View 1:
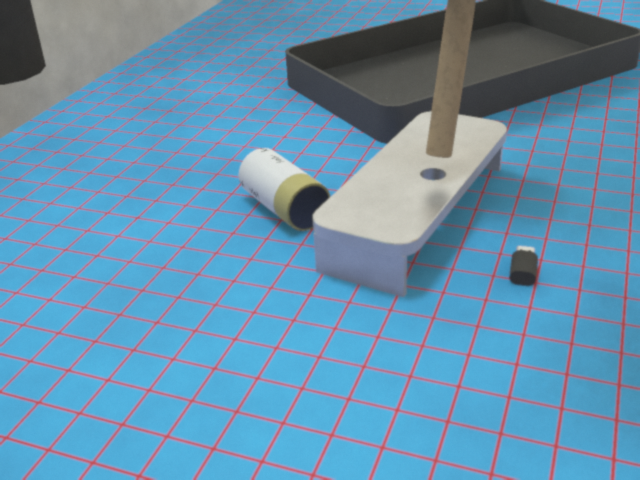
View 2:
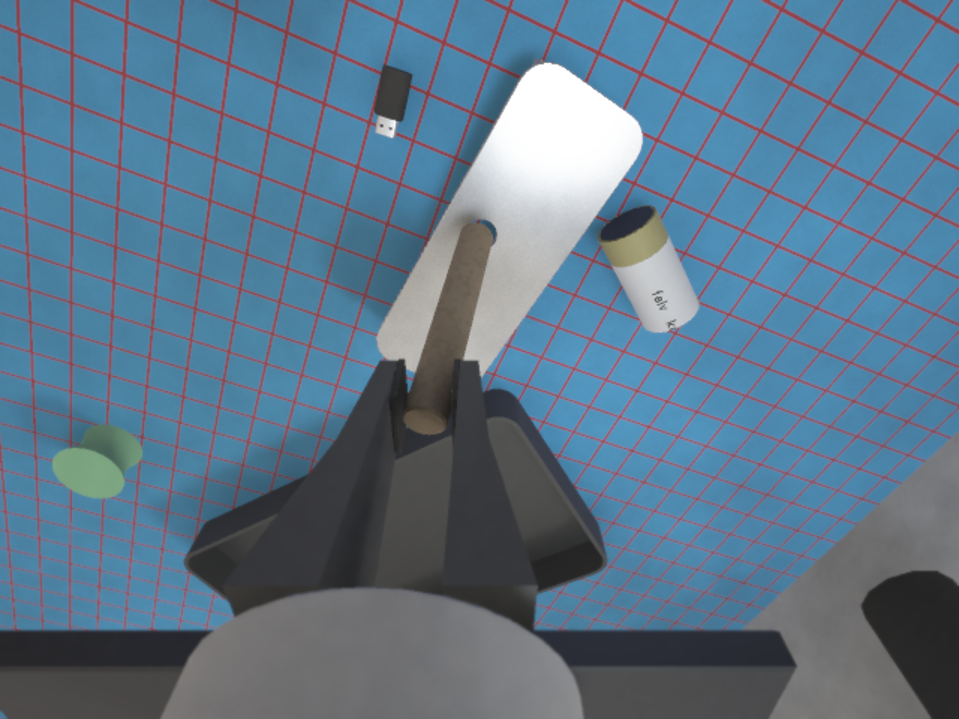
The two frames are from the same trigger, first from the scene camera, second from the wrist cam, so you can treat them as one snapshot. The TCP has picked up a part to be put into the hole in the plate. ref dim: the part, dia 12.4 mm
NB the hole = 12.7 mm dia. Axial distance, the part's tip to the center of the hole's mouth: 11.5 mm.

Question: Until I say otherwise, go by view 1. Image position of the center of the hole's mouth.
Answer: (433, 174)
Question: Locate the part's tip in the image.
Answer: (438, 155)
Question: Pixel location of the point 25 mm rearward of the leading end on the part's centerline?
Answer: (446, 102)
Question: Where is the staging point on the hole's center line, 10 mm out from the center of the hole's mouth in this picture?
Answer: (433, 155)
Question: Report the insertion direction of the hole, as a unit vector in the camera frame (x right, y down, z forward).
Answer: [0.05, 0.84, 0.54]
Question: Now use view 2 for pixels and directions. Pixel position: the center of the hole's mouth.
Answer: (481, 235)
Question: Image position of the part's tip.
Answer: (476, 236)
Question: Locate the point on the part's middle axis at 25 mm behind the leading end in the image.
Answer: (464, 277)
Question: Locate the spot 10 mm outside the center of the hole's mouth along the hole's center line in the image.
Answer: (481, 243)
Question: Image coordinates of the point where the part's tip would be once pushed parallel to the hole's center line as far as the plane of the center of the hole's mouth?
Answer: (476, 226)
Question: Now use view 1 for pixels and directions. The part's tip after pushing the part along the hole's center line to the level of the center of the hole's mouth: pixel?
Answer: (437, 177)
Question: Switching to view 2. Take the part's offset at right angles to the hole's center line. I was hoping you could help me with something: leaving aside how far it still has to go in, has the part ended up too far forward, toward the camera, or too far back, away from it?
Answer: forward
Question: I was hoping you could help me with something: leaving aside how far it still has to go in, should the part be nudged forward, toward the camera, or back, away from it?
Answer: back
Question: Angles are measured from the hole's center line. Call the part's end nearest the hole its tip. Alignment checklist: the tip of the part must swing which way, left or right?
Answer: left
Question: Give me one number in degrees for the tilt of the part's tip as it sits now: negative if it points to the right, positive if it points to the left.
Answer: -9°
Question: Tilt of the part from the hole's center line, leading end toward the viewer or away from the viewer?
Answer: Toward
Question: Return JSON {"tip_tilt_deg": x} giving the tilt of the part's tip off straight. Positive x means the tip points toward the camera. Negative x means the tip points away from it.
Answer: {"tip_tilt_deg": 16}
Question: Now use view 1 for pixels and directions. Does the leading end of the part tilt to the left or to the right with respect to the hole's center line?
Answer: Left
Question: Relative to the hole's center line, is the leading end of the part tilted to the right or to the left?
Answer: Left
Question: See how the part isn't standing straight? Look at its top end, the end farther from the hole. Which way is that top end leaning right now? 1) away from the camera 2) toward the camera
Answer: 1
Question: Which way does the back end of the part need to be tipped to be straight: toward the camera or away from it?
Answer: The back end needs to be tipped toward the camera.
